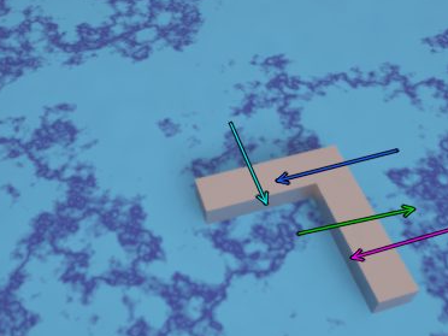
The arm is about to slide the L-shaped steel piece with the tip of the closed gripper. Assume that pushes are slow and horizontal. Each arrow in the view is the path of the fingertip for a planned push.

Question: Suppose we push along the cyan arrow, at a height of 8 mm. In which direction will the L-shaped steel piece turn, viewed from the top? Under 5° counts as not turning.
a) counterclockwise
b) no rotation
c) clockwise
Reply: a
